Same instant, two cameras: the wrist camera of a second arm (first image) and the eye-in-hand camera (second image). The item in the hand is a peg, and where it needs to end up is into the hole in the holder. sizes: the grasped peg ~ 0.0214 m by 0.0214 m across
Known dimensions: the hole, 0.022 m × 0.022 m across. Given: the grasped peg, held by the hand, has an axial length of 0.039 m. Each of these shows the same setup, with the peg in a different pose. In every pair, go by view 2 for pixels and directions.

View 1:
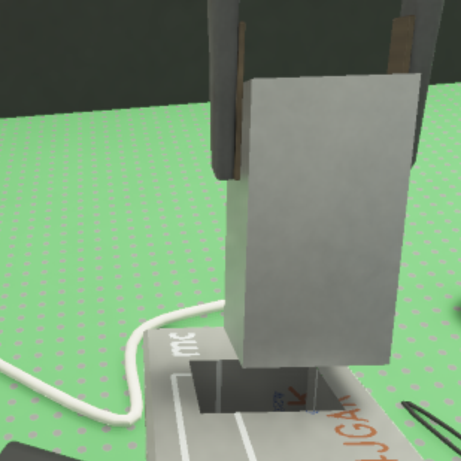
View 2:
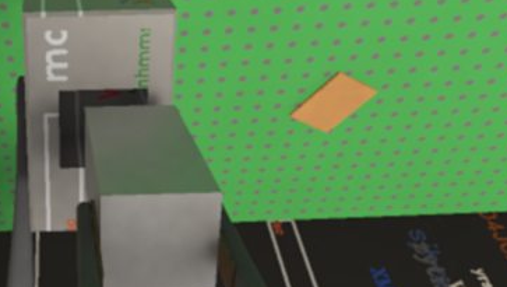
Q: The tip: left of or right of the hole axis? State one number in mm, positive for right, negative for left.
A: 5.3
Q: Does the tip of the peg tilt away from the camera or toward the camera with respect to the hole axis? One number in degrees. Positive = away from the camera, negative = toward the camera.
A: 2
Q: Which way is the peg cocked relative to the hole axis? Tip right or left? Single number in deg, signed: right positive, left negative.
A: -1

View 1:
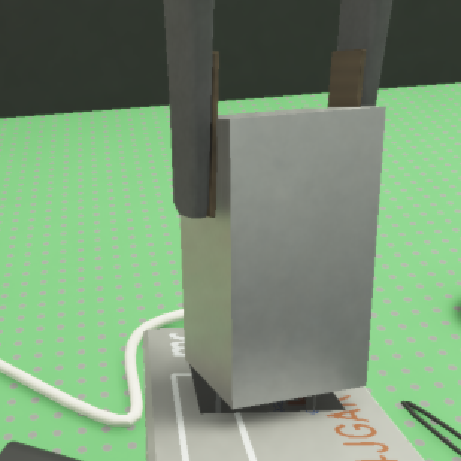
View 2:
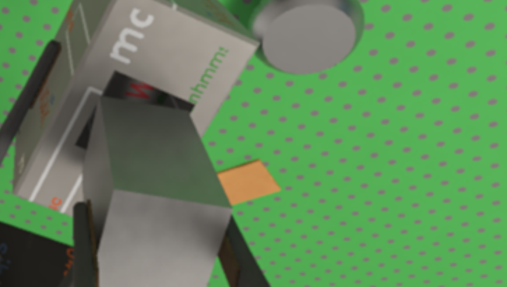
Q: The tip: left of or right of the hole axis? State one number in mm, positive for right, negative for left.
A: -1.5
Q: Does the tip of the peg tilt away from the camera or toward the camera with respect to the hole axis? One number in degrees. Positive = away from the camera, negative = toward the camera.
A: 1
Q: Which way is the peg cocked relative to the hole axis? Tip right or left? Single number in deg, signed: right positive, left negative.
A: 2

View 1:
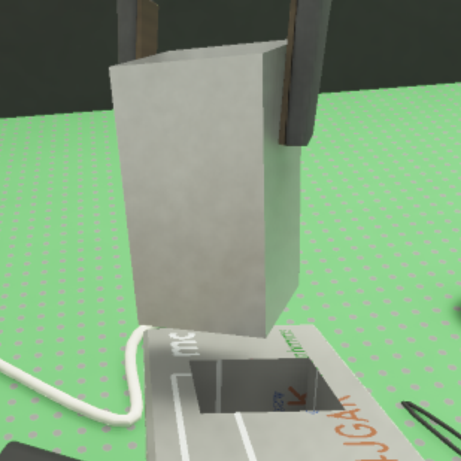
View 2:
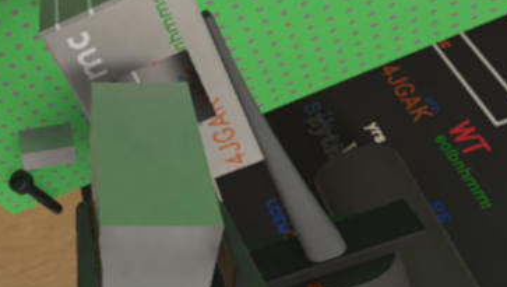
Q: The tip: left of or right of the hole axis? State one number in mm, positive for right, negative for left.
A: -7.0
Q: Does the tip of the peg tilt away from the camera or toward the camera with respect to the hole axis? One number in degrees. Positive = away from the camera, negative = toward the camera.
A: -7
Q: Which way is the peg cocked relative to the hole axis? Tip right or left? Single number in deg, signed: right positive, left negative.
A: 3
